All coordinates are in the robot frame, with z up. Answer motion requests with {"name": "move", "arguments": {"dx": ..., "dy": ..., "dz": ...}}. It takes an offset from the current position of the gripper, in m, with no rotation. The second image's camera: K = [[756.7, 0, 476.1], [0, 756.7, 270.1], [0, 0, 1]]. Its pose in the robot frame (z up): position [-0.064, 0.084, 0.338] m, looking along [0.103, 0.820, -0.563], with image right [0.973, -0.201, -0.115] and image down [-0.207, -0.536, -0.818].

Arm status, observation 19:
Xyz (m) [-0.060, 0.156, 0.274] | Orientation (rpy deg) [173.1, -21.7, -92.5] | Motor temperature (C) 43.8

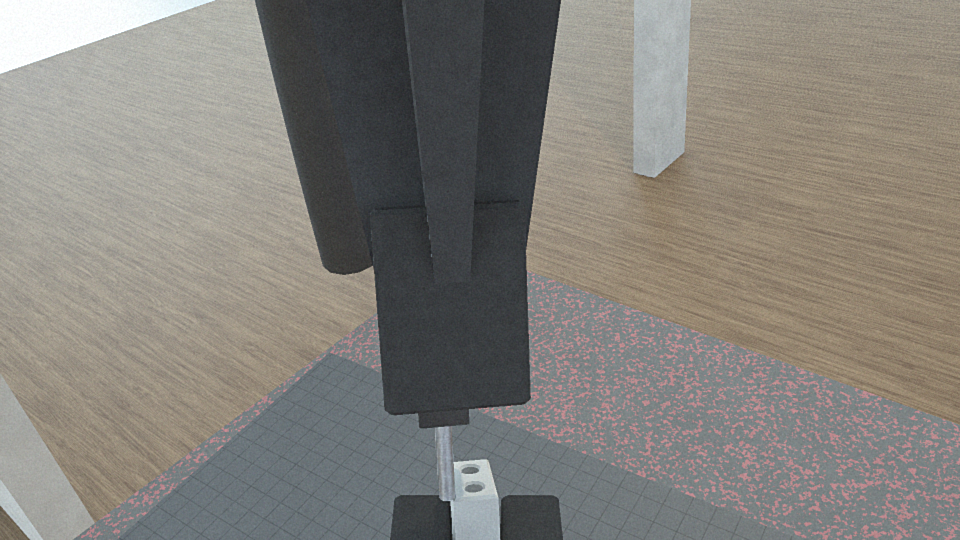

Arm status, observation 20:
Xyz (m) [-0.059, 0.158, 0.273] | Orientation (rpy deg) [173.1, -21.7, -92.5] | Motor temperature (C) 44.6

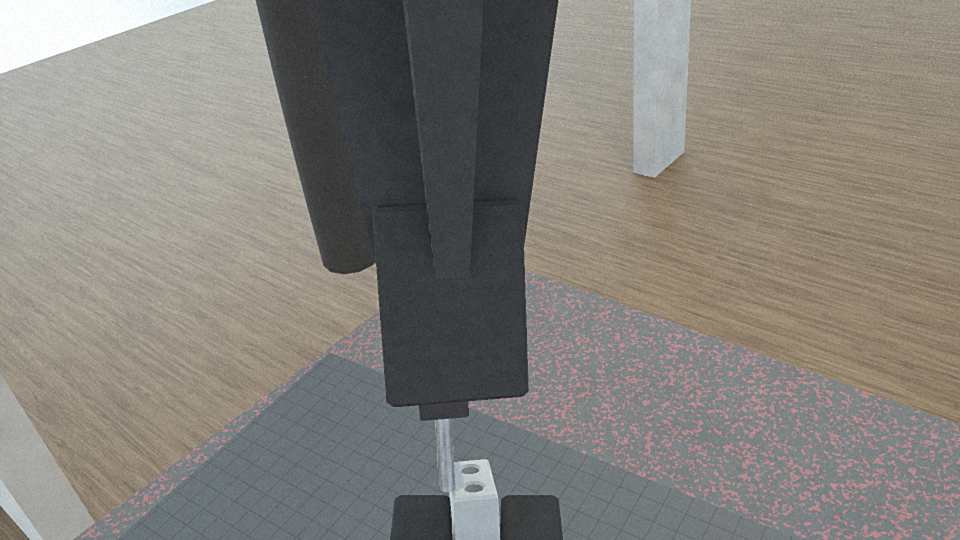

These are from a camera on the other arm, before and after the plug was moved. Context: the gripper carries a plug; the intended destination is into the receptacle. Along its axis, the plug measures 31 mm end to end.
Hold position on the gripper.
{"name": "move", "arguments": {"dx": 0.000, "dy": 0.000, "dz": 0.000}}
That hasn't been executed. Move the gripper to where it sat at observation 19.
{"name": "move", "arguments": {"dx": -0.001, "dy": -0.002, "dz": 0.001}}
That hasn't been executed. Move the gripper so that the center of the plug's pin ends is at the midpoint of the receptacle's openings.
{"name": "move", "arguments": {"dx": 0.003, "dy": 0.000, "dz": -0.001}}
